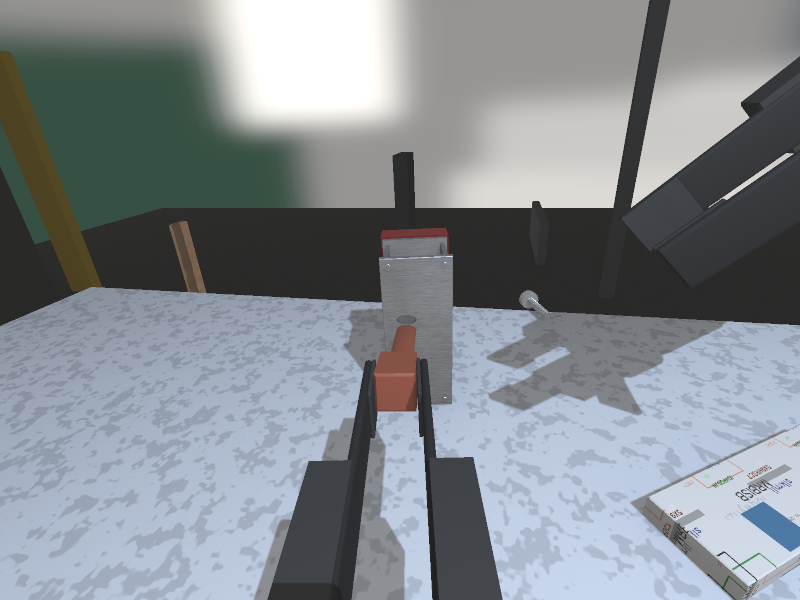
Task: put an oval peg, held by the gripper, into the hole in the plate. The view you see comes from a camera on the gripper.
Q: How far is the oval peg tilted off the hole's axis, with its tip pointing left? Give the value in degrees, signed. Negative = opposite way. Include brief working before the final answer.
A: Tip at (406, 329)
50 mm back along its center line: (401, 357)
If it were straight, that would be at (406, 374)
The difference has a component of 5.1 px left
At about 1.86 px/mm, that's 5.1 / 1.86 = 2.7 mm
Its rear end leans asin(2.7 / 50) = 3° that way, so its tip points right
Answer: -3

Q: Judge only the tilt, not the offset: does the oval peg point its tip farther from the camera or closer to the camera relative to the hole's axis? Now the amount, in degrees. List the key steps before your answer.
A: If it were straight, the oval peg would be seen about 29° from end-on
It's seen about 18° from end-on
Its rear end leans 29 - 18 = 11° closer to the camera, so its tip points farther from the camera
Answer: 11 degrees farther
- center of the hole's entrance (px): (406, 319)
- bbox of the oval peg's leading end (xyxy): [397, 325, 415, 333]
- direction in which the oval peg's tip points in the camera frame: [0.07, -0.23, 0.97]
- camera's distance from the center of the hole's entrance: 27.2 cm
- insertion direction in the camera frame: [0.01, -0.42, 0.91]
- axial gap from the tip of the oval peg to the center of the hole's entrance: 11.7 mm
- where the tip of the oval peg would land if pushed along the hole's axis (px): (406, 321)
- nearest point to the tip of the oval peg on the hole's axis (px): (406, 328)
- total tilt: 12 degrees
